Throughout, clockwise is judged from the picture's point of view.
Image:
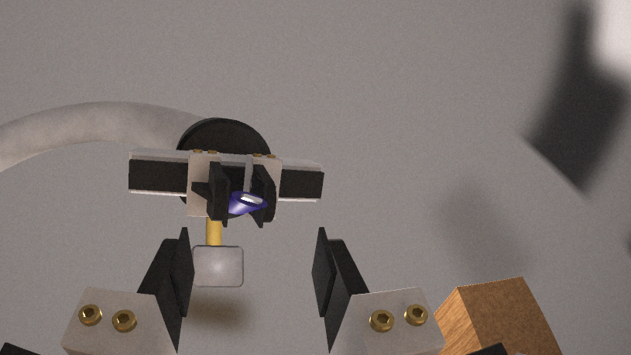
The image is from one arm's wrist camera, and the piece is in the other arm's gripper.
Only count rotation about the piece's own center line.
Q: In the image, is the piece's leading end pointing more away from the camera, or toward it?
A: toward
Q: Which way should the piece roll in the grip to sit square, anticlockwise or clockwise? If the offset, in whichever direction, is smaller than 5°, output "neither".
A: anticlockwise
